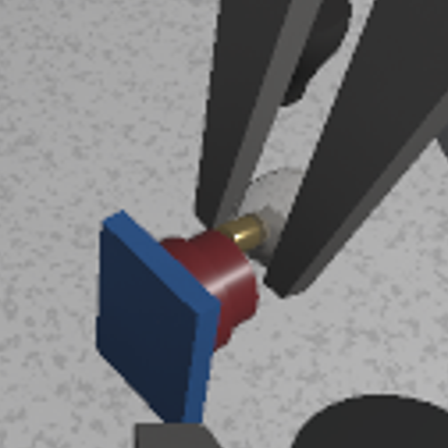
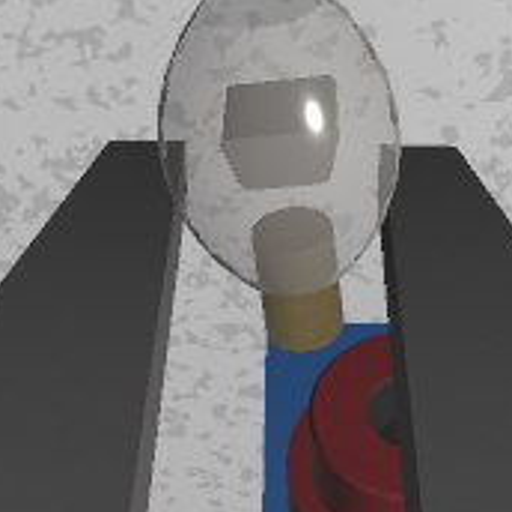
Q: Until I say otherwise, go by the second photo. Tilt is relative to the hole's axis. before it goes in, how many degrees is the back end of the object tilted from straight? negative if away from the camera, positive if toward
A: -13°
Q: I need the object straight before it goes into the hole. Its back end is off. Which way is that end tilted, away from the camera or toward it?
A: Away from the camera.
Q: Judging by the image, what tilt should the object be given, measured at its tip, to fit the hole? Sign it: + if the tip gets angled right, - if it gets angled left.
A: -7°
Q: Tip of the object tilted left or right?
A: Right
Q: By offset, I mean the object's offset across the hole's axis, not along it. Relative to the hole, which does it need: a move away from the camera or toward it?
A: toward
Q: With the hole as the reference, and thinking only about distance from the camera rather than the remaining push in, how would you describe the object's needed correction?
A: Closer to the camera
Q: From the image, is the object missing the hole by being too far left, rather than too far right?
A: Yes
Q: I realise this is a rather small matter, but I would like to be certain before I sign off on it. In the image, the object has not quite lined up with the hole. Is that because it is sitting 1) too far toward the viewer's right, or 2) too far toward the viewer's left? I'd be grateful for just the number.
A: 2
